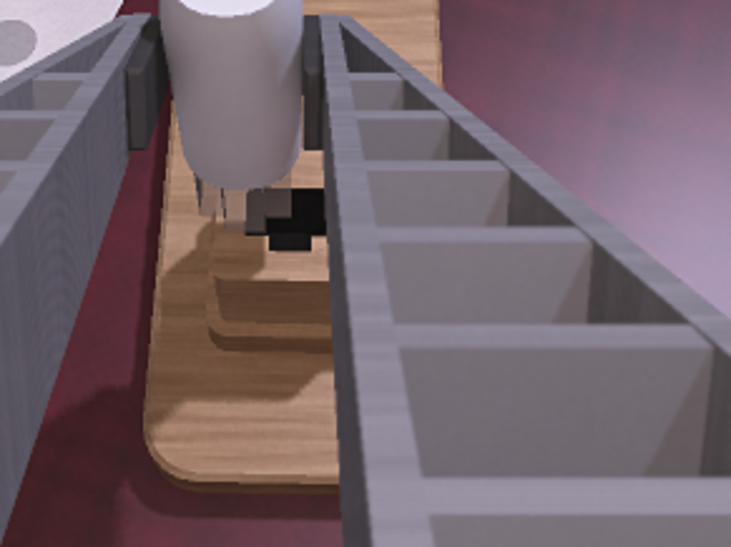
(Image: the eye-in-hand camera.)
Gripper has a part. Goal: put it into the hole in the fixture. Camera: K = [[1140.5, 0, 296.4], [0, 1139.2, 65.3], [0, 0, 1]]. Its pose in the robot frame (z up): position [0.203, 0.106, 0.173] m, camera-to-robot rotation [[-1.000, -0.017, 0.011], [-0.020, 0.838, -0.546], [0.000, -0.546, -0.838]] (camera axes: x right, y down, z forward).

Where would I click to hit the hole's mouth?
(291, 211)
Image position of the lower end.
(246, 194)
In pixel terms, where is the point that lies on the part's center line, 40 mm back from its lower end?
(232, 14)
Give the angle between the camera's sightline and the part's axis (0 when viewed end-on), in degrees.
27 degrees
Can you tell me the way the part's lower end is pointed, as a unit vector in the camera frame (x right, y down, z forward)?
[0.00, 0.55, 0.84]
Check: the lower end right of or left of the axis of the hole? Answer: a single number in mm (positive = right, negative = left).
-5.8
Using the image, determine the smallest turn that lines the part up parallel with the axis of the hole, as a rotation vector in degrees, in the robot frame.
[0, 0, 0]
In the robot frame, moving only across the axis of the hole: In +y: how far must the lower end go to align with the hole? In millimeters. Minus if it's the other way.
-1.6
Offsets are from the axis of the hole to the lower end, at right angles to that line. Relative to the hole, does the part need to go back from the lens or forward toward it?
Back from the lens, 1.1 mm.
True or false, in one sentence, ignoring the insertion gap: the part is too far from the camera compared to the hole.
False, it is not too far from the camera.
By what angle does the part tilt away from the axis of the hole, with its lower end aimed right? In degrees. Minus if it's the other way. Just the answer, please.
0
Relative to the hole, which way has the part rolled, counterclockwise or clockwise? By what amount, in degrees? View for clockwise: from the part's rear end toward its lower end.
counterclockwise, 1 degree
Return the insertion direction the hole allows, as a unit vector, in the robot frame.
[0.00, 0.00, -1.00]
